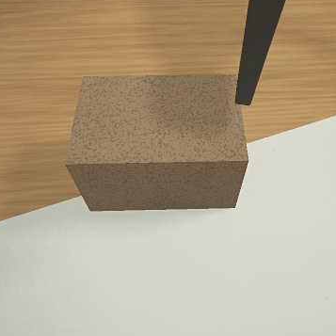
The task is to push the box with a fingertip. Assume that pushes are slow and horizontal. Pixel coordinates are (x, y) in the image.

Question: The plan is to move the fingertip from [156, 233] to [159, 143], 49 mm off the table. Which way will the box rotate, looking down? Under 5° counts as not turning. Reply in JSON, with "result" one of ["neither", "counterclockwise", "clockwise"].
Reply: {"result": "neither"}
